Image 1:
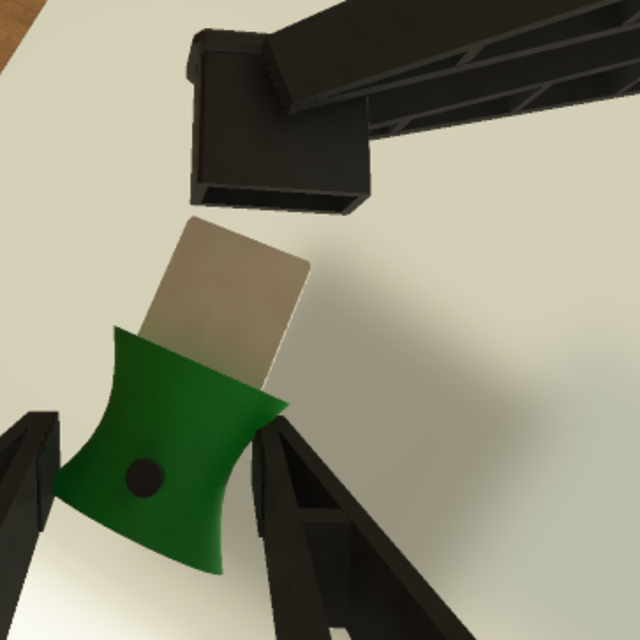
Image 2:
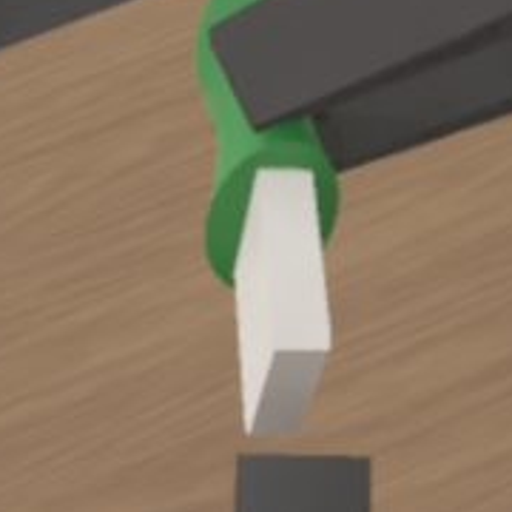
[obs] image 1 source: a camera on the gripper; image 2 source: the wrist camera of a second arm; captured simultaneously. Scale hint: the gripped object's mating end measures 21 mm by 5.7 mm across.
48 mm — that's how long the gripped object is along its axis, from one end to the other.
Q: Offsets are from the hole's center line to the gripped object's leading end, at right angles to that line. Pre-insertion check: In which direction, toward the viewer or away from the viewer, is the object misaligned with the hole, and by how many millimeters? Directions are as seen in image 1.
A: Away from the viewer, 2.1 mm
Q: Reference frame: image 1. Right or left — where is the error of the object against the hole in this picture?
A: Left
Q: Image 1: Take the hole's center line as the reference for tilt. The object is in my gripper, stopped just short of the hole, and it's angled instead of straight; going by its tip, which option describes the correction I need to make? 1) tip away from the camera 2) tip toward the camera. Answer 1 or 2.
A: 1
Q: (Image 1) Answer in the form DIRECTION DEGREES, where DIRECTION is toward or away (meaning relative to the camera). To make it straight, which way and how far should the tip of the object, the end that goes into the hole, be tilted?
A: away 4
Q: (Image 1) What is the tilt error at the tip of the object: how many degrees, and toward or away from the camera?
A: 4° toward the camera
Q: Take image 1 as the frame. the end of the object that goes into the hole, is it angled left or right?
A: right
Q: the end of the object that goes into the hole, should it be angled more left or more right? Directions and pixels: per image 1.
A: left
